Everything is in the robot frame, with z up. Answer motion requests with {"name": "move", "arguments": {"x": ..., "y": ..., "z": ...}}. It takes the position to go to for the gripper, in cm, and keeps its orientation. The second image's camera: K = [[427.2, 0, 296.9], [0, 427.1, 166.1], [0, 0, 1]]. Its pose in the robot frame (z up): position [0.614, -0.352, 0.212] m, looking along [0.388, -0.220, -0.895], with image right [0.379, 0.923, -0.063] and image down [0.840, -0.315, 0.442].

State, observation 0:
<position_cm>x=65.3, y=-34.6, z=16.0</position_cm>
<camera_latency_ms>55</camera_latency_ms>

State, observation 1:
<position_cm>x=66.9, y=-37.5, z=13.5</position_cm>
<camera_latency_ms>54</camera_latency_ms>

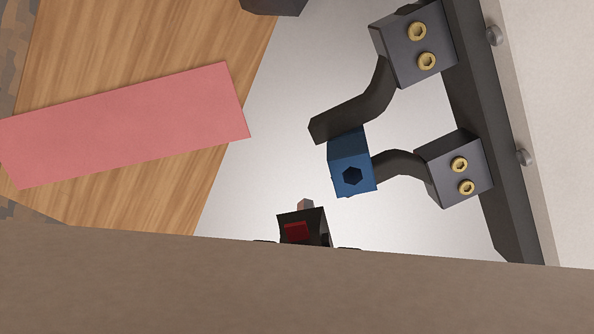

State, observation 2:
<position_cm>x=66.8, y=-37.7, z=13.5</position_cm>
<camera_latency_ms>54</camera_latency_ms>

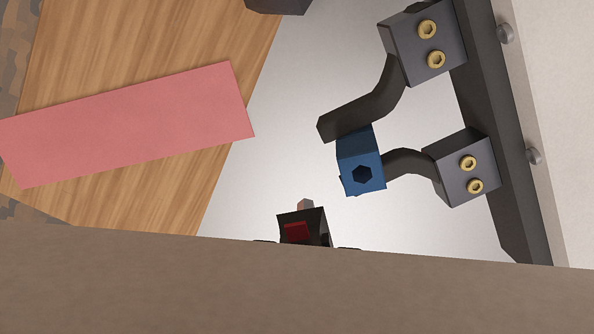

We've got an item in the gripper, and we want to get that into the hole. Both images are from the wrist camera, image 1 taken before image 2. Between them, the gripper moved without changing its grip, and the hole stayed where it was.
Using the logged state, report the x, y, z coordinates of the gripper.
x=66.8, y=-37.7, z=13.5
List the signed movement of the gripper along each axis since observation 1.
x=-0.1, y=-0.2, z=0.0
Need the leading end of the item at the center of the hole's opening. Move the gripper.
{"name": "move", "arguments": {"x": 66.5, "y": -36.1, "z": 13.5}}
